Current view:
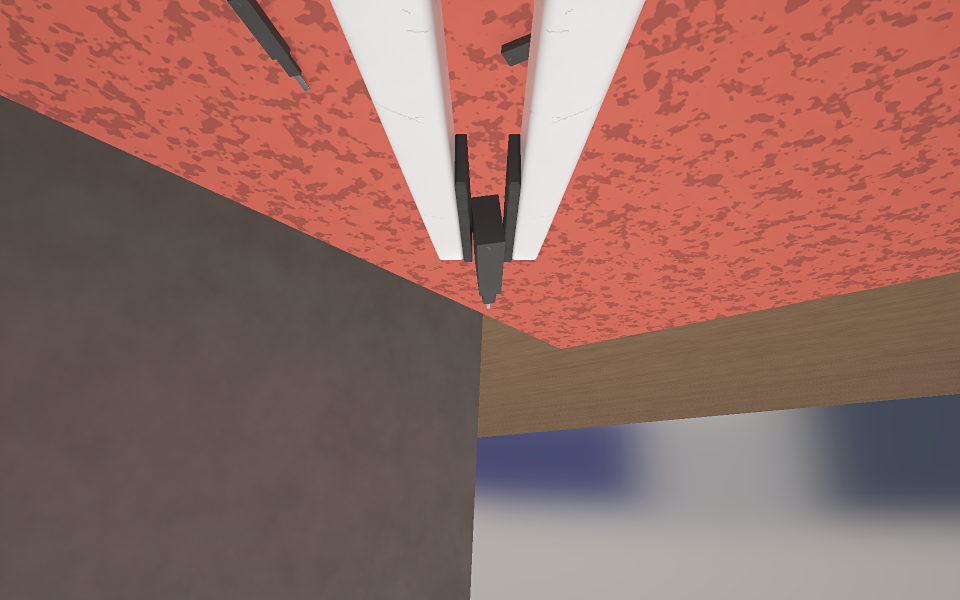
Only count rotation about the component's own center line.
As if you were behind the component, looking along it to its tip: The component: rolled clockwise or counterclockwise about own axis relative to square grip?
Counterclockwise

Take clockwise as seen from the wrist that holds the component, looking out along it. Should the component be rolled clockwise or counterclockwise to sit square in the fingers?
Clockwise
